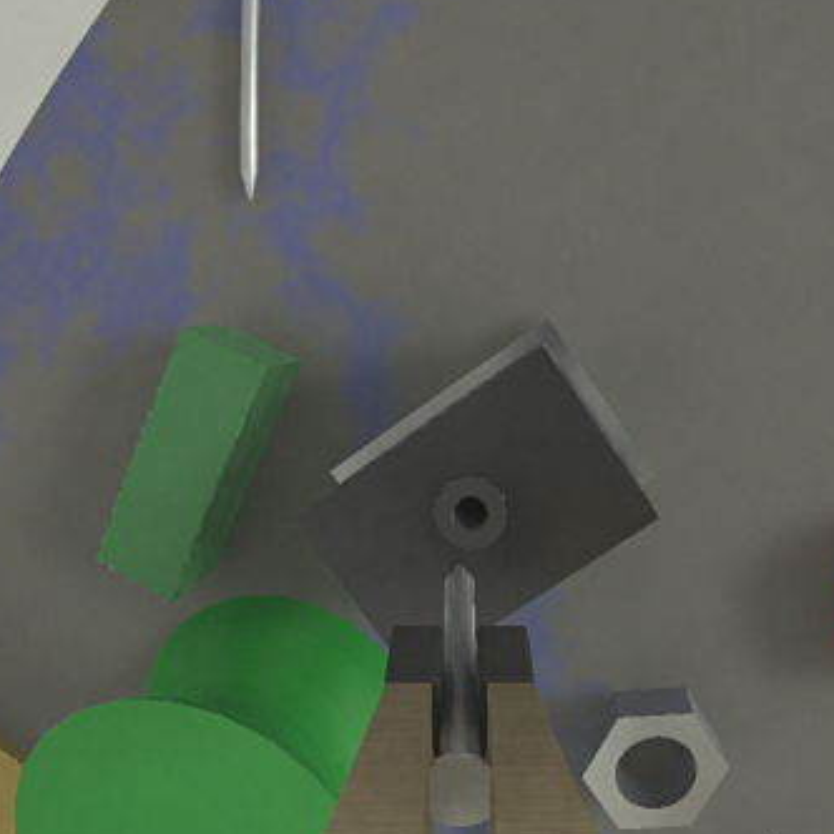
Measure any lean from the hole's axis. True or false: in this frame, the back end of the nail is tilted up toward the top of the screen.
False
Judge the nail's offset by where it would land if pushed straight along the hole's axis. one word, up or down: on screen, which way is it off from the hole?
down
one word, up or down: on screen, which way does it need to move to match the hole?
up
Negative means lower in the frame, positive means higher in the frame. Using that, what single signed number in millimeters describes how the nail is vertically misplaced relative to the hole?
-9 mm
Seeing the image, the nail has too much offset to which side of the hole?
The left
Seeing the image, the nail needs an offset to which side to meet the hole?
The right
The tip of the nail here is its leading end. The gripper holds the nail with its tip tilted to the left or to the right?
The tip is tilted to the left.
